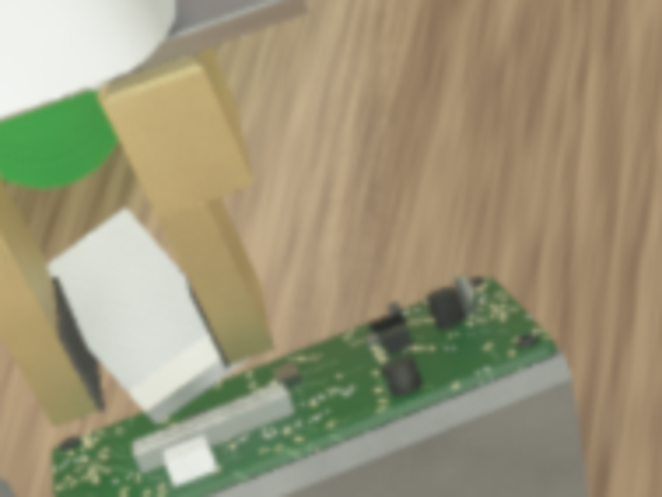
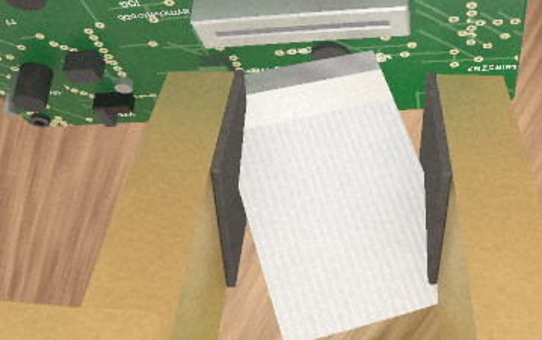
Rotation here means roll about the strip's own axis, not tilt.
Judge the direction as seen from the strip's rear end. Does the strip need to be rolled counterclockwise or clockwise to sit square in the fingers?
counterclockwise
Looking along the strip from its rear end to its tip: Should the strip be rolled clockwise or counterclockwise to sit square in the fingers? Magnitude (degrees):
counterclockwise, 8°
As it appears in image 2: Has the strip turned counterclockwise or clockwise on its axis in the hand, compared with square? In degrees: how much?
clockwise, 8°
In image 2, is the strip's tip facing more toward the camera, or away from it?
away
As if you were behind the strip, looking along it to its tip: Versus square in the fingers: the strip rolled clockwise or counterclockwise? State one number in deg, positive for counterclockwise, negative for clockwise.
-8
